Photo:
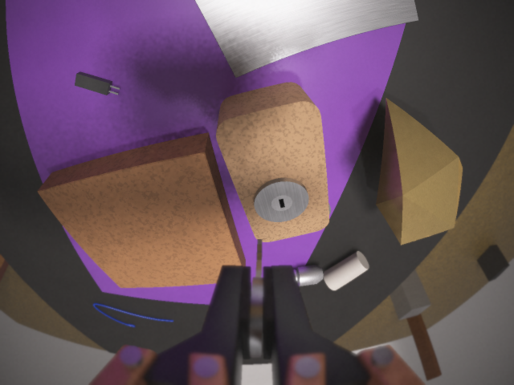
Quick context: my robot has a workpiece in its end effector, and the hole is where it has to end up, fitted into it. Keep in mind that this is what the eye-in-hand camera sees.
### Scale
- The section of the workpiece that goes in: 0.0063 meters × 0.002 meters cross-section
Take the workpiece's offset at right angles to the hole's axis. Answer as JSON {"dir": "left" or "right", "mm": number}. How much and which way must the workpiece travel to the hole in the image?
{"dir": "right", "mm": 13.2}
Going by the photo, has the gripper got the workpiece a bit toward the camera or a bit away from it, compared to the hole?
A bit toward the camera, 18.6 mm.
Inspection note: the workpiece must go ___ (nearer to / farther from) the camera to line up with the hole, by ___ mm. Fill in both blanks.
Farther from, 18.6 mm
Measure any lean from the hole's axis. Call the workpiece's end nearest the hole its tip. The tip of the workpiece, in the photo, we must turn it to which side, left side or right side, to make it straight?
left
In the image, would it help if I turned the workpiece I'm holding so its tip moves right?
No
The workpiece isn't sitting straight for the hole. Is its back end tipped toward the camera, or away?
Toward
